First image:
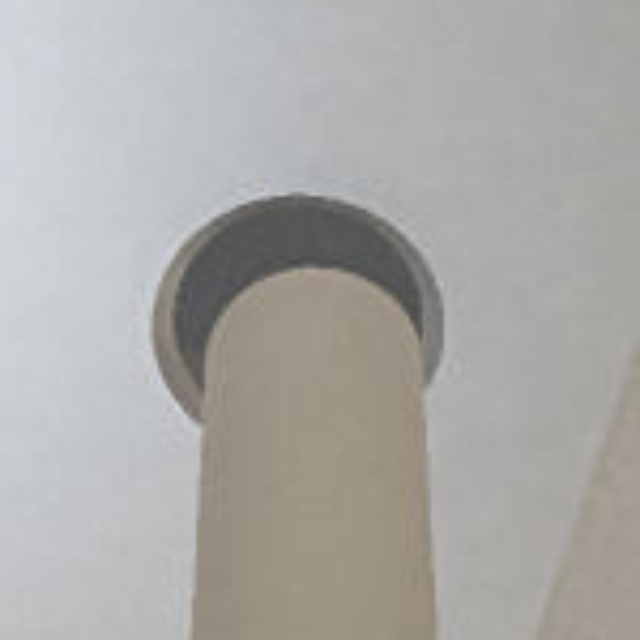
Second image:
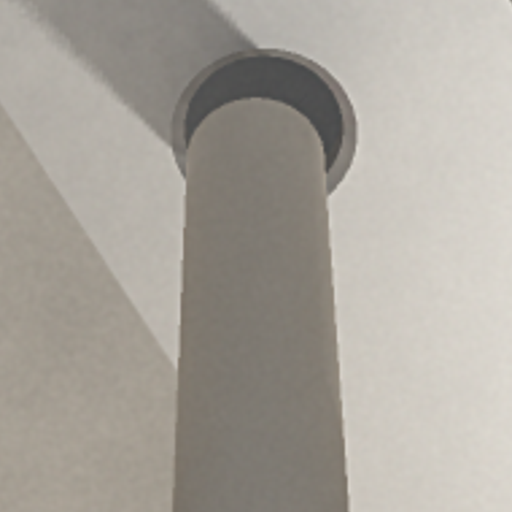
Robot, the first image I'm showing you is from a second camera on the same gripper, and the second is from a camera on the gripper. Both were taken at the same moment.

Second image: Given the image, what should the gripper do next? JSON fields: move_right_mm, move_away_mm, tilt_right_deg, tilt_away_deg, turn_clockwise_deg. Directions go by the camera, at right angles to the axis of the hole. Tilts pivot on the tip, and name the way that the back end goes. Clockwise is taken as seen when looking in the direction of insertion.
{"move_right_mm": 0.6, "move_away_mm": -0.4, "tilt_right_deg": 0, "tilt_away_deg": 0, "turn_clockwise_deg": 0}
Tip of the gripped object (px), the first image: [313, 366]
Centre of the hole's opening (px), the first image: [298, 329]
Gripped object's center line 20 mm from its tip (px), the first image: [314, 572]
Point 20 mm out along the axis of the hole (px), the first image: [297, 529]
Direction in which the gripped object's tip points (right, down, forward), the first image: [0.01, -0.42, 0.91]
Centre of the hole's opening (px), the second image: [263, 135]
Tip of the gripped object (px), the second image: [255, 161]
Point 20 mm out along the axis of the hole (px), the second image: [265, 258]
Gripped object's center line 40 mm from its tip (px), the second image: [259, 447]
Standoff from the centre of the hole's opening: 3.7 mm
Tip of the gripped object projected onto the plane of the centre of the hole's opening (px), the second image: [255, 140]
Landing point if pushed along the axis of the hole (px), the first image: [313, 332]

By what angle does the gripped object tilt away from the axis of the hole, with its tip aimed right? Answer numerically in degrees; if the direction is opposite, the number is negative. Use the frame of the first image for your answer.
0
